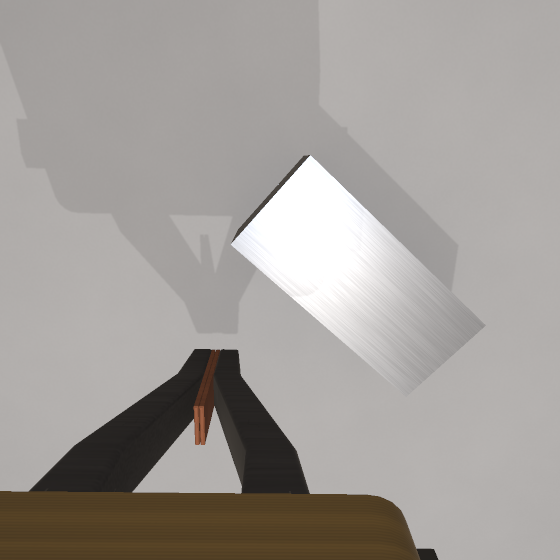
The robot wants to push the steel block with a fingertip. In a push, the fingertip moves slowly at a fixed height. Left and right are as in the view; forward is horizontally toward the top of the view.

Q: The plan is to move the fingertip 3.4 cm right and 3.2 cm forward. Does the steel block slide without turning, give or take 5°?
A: No

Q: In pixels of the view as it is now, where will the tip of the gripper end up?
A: [322, 271]

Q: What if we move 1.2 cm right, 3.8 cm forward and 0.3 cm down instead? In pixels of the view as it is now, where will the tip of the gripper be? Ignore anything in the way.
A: [252, 249]
